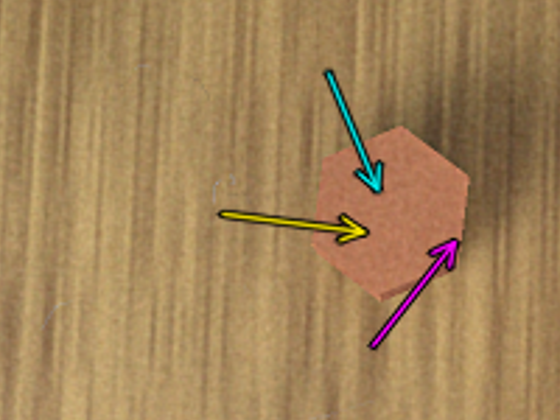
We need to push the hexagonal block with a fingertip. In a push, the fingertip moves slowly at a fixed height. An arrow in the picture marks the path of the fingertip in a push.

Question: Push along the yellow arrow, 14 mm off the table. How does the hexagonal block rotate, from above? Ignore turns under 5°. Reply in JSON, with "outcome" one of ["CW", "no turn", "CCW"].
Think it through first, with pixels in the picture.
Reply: The push goes from [222, 214] to [363, 232].
In the picture, it goes mostly right.
The center of mass is at [390, 216].
The push's line passes below the center of mass.
Pushing right, below the center of mass, turns it counterclockwise.
Answer: {"outcome": "CCW"}
